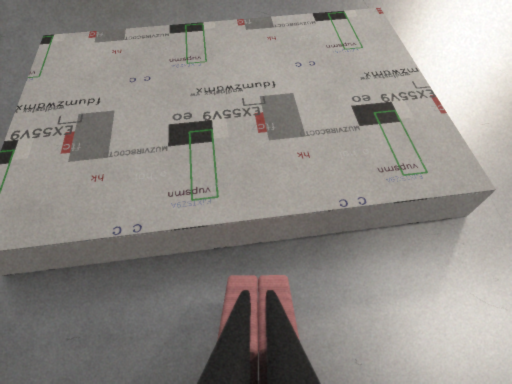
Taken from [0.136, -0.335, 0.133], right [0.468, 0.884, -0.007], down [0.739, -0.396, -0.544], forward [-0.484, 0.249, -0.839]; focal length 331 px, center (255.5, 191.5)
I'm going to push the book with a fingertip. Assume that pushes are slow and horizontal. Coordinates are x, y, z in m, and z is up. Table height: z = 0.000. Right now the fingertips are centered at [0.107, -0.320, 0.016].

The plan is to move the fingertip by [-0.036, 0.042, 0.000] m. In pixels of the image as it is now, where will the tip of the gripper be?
[304, 174]

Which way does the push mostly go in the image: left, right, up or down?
up

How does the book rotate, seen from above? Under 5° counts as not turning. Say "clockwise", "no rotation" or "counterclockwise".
counterclockwise
